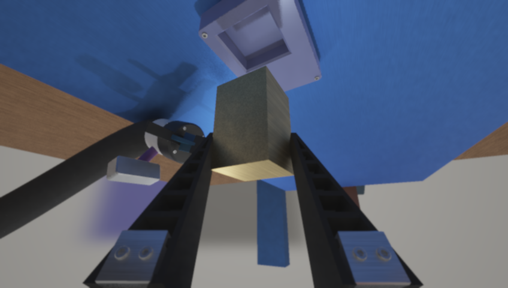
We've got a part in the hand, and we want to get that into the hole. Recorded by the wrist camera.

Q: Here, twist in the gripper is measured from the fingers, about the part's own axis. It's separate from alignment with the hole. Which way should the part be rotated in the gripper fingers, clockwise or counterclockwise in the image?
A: Clockwise
